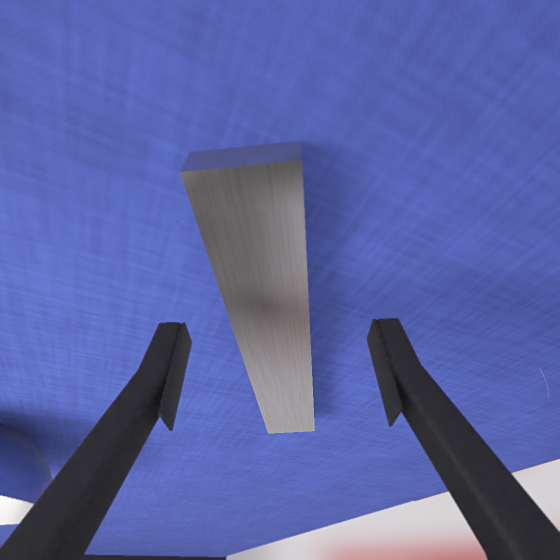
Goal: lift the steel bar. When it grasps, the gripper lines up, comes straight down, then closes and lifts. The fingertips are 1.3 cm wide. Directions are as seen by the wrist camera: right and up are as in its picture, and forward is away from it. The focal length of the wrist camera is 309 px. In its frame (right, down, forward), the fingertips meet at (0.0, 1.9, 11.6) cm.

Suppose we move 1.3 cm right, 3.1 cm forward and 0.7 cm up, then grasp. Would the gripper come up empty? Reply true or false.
true

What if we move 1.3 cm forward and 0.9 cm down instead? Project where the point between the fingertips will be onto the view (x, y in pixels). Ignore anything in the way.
(279, 346)

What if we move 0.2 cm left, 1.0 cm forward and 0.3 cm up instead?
(273, 318)
